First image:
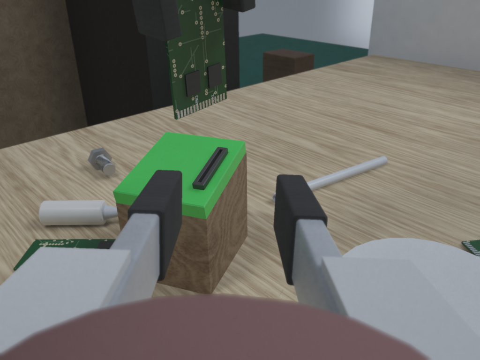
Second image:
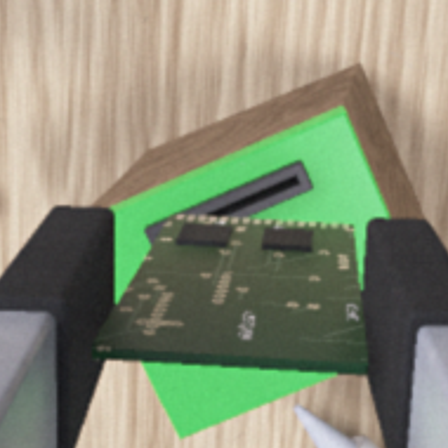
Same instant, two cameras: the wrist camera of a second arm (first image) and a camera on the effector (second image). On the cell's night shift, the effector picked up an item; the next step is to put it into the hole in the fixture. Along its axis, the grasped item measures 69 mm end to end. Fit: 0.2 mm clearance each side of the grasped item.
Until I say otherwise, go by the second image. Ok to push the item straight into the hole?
No. Swing the item's back end 4 degrees right, pivoting on its tip. Turn it 26 degrees counterclockwise, as seen from its back end. Move the item 7.1 mm left and 8.0 mm toward the bottom of the picture. Then push it straight in.
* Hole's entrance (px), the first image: (210, 164)
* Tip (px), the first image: (201, 108)
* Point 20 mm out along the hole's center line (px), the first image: (206, 135)
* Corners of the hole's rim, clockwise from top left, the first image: (219, 148), (222, 149), (200, 182), (197, 181)
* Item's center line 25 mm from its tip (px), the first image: (197, 60)
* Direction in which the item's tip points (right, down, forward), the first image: [0.03, 0.82, 0.57]
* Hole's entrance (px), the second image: (228, 210)
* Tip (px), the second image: (261, 222)
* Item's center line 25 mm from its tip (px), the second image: (252, 260)
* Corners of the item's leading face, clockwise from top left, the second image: (170, 213), (354, 223), (353, 232), (170, 222)
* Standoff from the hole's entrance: 42.3 mm
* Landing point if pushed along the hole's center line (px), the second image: (260, 174)
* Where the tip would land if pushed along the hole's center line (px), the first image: (211, 175)
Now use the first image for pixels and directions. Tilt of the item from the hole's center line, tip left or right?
Left
